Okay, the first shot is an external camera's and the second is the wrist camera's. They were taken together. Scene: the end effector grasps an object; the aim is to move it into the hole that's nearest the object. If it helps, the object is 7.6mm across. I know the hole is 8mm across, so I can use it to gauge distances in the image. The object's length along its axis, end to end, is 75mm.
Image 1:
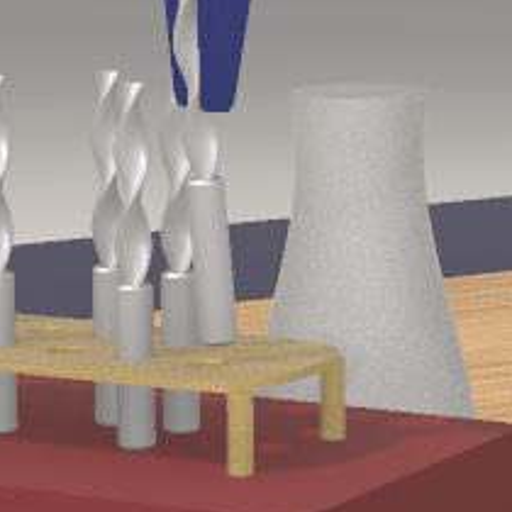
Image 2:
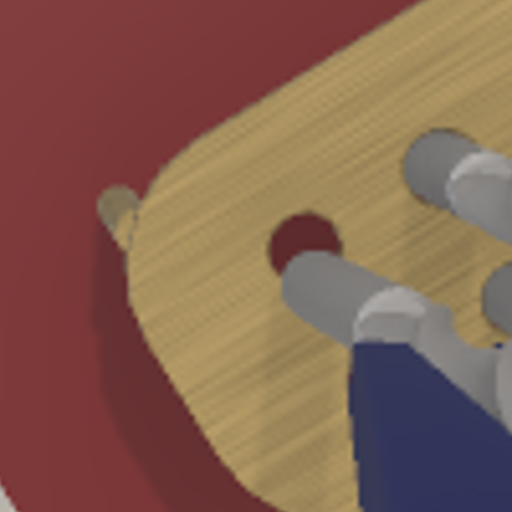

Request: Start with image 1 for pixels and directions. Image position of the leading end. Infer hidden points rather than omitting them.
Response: (219, 342)

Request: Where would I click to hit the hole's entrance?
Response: (206, 363)

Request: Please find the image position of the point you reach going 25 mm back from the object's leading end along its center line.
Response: (208, 220)

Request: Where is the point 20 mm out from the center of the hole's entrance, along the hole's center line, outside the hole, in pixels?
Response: (205, 264)

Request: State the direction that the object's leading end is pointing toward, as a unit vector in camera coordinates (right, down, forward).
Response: [0.08, 0.98, 0.18]

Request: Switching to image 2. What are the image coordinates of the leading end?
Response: (314, 285)

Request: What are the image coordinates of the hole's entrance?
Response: (307, 250)

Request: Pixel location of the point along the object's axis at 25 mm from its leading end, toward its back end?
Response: (375, 318)

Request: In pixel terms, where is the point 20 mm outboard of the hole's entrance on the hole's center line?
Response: (354, 290)

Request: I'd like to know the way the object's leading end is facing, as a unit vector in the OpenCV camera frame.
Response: [0.00, -0.02, 1.00]

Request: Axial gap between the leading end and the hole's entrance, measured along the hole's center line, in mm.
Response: 4.1 mm

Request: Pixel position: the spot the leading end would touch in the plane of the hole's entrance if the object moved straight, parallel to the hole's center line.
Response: (306, 277)

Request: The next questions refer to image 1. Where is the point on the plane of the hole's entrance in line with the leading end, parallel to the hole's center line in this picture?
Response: (219, 362)

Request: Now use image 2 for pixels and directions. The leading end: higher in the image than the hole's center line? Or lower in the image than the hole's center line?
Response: lower

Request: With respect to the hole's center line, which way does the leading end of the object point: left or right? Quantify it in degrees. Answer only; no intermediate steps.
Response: 1° right

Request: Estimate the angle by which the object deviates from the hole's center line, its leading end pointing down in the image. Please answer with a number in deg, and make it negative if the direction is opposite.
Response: +5

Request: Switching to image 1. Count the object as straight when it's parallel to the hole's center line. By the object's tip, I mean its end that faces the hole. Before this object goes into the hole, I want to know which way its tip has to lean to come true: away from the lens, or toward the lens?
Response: Toward the lens

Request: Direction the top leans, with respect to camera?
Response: Toward the camera.
